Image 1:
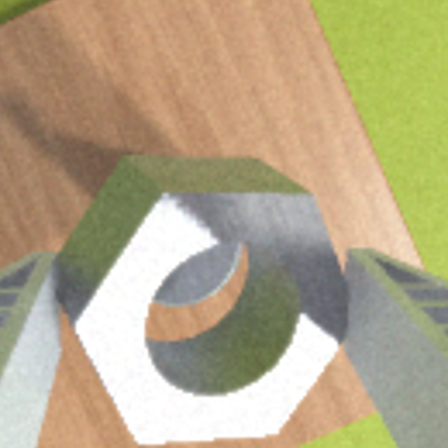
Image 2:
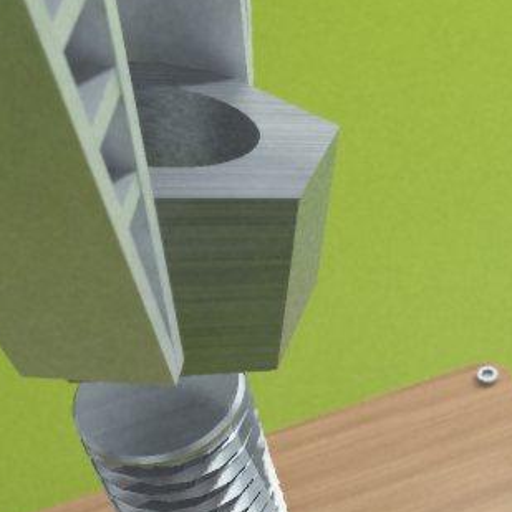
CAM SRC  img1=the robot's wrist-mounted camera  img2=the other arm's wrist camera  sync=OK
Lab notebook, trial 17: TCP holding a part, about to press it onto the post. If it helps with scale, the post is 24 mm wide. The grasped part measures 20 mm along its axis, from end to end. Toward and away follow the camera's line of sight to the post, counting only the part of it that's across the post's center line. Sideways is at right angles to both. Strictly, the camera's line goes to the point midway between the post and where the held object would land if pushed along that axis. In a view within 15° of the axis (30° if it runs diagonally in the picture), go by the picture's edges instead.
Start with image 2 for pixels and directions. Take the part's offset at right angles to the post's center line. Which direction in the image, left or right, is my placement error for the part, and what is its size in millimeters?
Right, 2 mm
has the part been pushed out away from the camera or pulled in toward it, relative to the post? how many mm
pulled in toward the camera, 1 mm
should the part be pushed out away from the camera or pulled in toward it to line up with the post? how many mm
pushed out away from the camera, 1 mm
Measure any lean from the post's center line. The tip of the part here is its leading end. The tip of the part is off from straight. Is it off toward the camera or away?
toward
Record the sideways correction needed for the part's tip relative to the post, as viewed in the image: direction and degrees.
Right, 20.3°
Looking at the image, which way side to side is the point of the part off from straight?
Left
